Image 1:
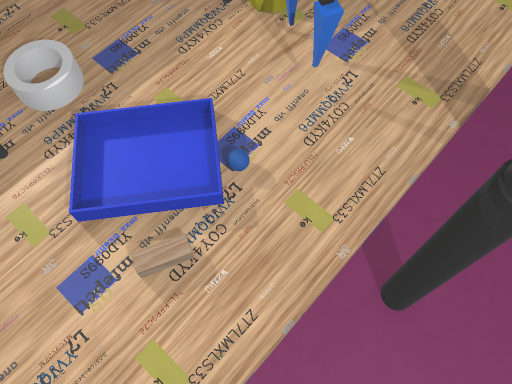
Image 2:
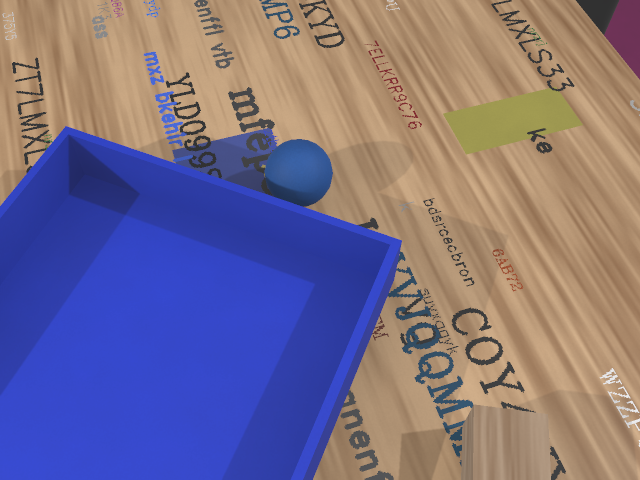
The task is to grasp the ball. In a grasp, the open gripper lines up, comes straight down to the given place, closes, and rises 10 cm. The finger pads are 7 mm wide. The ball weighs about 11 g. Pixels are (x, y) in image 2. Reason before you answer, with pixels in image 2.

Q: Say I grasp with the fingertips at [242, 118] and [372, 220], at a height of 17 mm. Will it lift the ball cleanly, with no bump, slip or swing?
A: Way in: clear.
The fingers overlap it by 16 mm from their tips.
Width at the pads: 32 mm
Once gripped, the pads press on it about 10° from head-on.
Weight: about 11 g
Center of mass: [298, 173], 4 mm horizontally from the middle of where it's gripped
The pads can hold that.
Answer: Yes.
